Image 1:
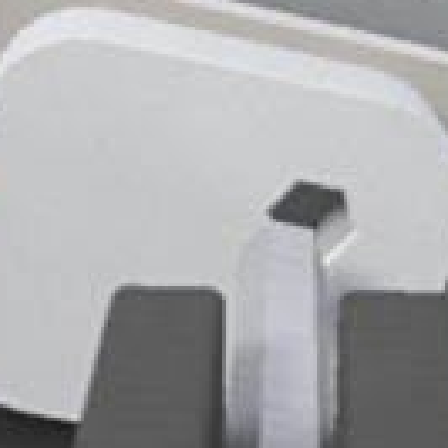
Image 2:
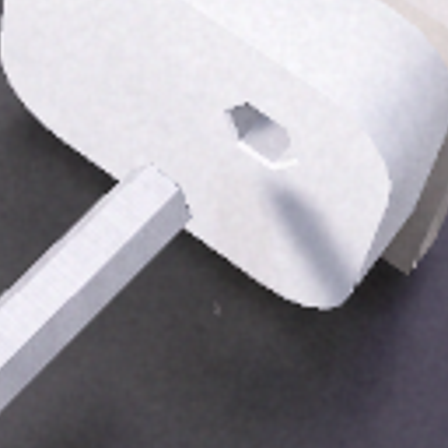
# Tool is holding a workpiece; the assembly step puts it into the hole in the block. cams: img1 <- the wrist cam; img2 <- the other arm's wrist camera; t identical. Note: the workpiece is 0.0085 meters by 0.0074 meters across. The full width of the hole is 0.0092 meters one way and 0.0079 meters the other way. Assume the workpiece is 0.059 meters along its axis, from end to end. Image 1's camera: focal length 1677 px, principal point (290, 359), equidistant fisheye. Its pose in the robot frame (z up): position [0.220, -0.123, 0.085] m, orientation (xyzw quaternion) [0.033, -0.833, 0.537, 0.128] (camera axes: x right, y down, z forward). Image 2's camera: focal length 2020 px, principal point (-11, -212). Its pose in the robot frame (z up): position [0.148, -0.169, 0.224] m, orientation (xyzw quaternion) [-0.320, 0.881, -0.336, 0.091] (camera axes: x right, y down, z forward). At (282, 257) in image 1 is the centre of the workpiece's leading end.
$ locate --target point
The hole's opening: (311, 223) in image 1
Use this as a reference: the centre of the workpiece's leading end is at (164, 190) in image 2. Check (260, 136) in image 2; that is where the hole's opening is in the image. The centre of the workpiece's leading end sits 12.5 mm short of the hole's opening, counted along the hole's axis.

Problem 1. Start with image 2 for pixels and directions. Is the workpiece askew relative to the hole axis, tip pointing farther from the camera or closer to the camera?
Closer
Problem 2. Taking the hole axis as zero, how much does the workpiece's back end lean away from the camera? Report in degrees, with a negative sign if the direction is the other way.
2.5
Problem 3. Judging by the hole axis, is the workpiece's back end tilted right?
No
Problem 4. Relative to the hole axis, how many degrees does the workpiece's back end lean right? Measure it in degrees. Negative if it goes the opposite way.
-4.3
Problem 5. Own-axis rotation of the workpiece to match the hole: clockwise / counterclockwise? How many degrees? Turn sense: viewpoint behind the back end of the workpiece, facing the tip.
1.7 degrees clockwise
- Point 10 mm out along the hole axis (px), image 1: (321, 258)
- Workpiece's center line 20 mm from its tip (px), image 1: (281, 344)
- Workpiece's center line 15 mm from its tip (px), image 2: (72, 282)
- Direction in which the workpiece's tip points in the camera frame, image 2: [0.69, -0.54, 0.48]
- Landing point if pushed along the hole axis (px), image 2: (229, 114)
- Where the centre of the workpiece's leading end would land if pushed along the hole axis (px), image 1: (273, 213)
